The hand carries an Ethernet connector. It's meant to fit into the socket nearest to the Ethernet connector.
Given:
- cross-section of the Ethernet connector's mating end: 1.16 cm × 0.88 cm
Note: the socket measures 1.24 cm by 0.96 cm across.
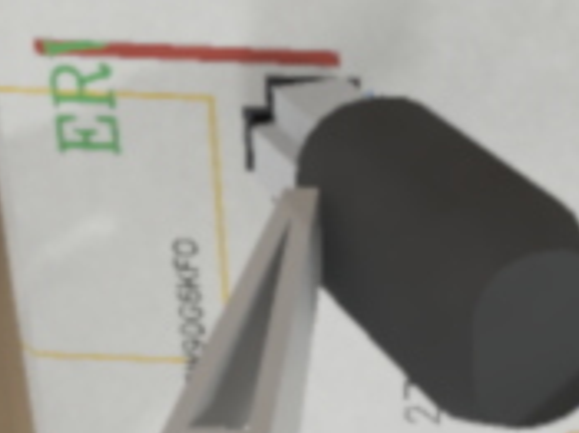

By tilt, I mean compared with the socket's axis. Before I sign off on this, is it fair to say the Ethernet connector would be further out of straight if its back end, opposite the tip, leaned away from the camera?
No

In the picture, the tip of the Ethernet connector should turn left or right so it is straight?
right

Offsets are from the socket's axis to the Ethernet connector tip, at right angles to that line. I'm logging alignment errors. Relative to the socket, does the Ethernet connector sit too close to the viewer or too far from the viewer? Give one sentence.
It sits too close to the viewer.

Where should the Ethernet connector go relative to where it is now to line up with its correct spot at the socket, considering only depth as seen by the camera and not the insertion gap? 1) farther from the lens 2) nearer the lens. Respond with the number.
1

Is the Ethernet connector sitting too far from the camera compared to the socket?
No
